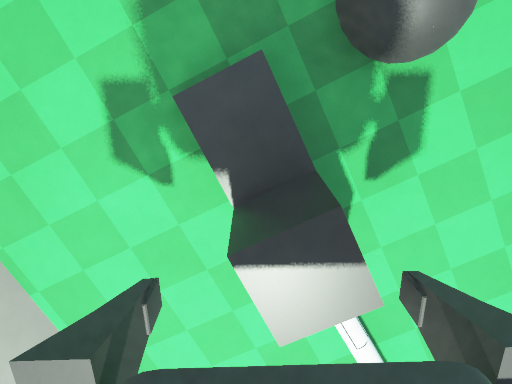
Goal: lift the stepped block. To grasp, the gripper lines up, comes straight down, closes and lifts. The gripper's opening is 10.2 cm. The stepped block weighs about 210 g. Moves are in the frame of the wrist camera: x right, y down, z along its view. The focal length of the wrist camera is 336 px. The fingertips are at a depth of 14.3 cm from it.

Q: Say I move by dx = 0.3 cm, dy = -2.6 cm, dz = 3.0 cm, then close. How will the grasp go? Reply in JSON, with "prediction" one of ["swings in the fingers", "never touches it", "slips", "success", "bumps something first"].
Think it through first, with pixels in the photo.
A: Open fingertips: (184, 223) and (381, 218)
Their height above the table: 3.4 cm
Way in: clear.
The fingers overlap it by 3.4 cm from their tips.
Width at the pads: 5.9 cm
Once gripped, the pads press on it about 10° from head-on.
Weight: about 210 g
Center of mass: (287, 221), 0.4 cm horizontally from the middle of where it's gripped
The pads can hold that.
Answer: {"prediction": "success"}

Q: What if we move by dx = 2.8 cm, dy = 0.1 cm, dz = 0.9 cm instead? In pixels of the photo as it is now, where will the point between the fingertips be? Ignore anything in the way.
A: (341, 284)

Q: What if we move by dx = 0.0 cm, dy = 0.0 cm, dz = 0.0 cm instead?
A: (281, 288)

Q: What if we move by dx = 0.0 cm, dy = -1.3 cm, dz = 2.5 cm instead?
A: (276, 247)

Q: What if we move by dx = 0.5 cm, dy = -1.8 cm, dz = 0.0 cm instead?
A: (292, 245)
